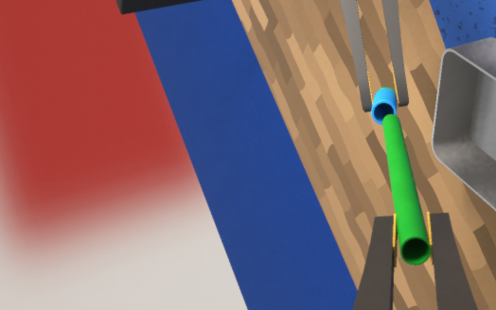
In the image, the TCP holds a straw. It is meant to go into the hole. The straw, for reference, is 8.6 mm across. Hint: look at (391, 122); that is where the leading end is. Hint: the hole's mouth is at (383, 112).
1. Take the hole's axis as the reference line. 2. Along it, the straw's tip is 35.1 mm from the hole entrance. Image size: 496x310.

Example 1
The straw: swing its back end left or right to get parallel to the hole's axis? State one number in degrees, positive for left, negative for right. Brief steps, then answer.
Leading end at (391, 122)
50 mm back along its center line: (397, 154)
If it were straight, that would be at (388, 154)
The difference has a component of 8.6 px right
At about 2.46 px/mm, that's 8.6 / 2.46 = 3.5 mm
Its back end leans asin(3.5 / 50) = 4° that way, so its leading end points left
Answer: +4

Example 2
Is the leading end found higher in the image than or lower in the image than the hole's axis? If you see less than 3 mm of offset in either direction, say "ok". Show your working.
Leading end at (391, 122), hole at (383, 112)
Gap along the axis ≈ 35.1 mm
Pushed straight in, it lands at (392, 105)
Its miss has a component of 7.1 px toward the top of the picture
Scale that way ≈ 1.81 px/mm
Offset = 7.1 / 1.81 = 3.9 mm
Answer: Higher
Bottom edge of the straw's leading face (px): (391, 131)
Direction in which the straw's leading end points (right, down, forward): [-0.05, -0.20, 0.98]
